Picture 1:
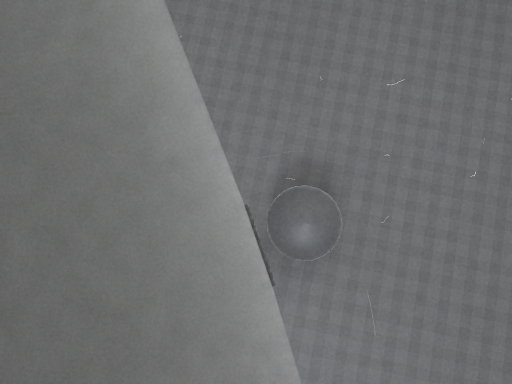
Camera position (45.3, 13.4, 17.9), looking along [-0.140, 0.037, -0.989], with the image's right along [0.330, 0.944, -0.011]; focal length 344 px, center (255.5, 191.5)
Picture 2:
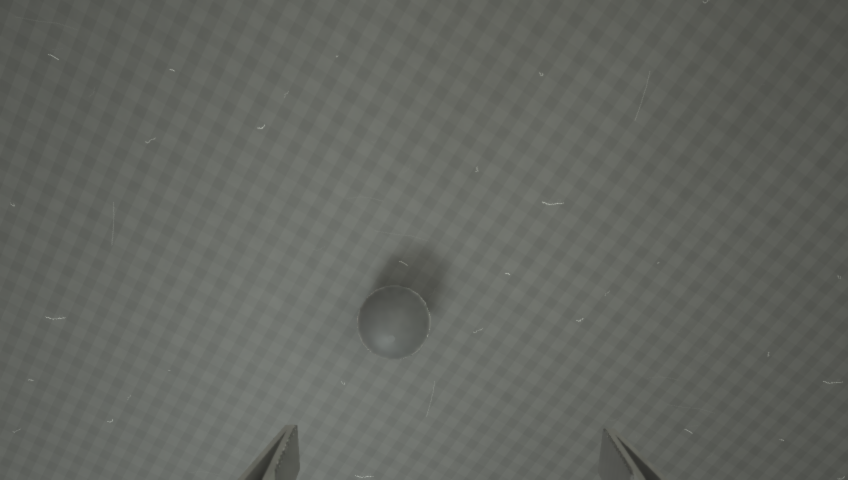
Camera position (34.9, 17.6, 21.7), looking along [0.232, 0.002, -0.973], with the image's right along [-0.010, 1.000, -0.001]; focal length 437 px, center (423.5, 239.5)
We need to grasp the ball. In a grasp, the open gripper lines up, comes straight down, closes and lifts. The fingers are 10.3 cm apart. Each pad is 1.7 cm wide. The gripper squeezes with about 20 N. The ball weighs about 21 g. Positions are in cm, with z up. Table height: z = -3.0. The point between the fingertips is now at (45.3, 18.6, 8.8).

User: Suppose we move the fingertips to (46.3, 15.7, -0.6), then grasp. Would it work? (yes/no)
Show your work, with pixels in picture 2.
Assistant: Open fingertips: (296, 344) and (480, 346)
Their height above the table: 2.4 cm
Way in: clear.
The fingers overlap it by 1.7 cm from their tips.
Width at the pads: 3.7 cm
Once gripped, the pads press on it about 20° from head-on.
Weight: about 21 g
Center of mass: (394, 322), 1.2 cm horizontally from the middle of where it's gripped
The pads can hold that.
Answer: yes

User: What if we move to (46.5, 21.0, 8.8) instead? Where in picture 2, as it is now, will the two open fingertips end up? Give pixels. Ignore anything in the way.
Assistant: (369, 476) and (665, 479)
